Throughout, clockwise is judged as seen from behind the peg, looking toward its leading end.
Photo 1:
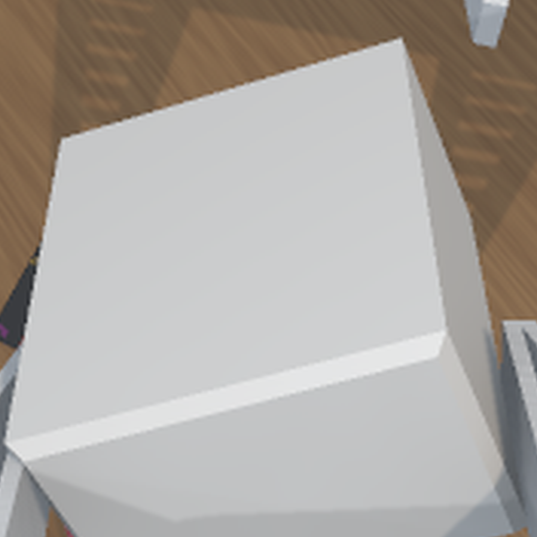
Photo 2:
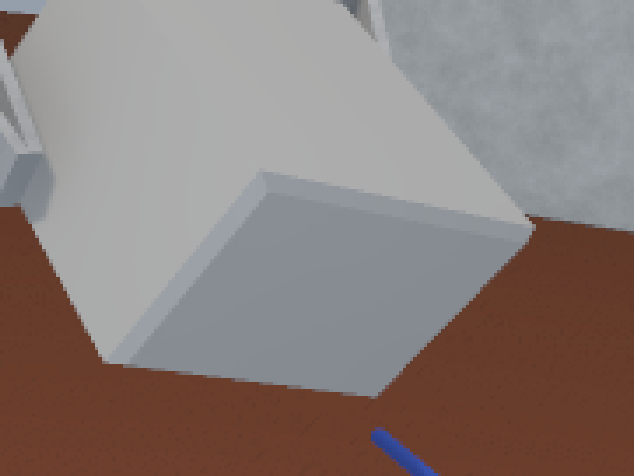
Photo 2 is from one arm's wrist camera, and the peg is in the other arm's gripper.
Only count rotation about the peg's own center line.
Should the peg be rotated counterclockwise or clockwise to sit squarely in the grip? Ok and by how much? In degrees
Clockwise, 17.5 degrees
